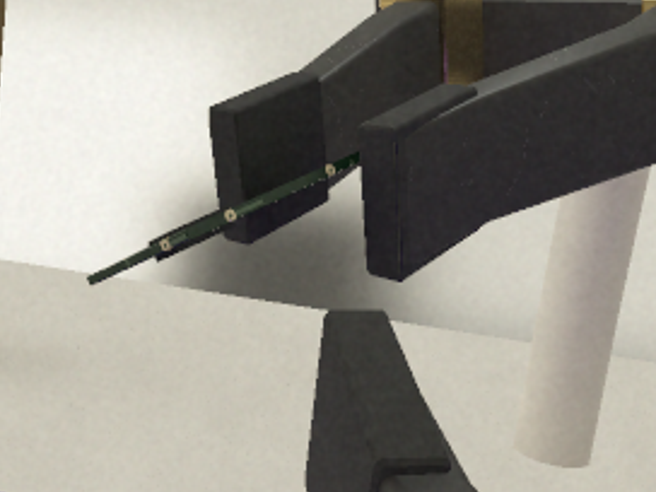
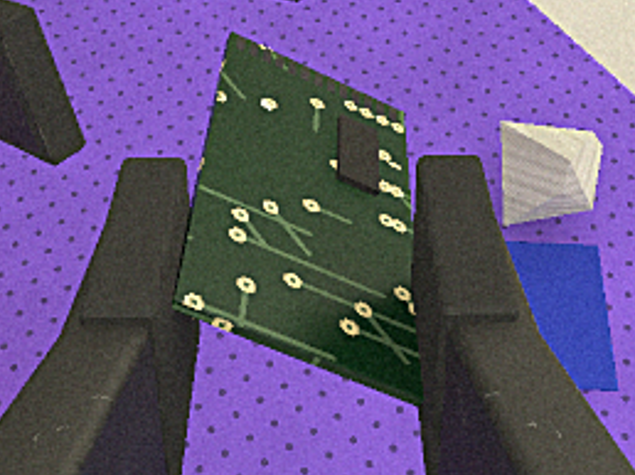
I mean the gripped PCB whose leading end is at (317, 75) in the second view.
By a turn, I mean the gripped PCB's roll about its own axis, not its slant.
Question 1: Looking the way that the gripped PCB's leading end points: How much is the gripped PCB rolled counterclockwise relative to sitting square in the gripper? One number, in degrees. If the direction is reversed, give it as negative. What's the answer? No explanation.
-28
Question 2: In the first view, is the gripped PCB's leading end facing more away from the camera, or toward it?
toward
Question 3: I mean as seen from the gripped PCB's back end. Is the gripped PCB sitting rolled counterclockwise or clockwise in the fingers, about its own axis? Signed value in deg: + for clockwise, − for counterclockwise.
28
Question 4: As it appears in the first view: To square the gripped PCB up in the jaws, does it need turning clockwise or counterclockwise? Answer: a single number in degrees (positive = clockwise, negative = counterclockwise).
28
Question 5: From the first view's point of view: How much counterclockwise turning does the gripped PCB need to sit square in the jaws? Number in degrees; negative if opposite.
-28
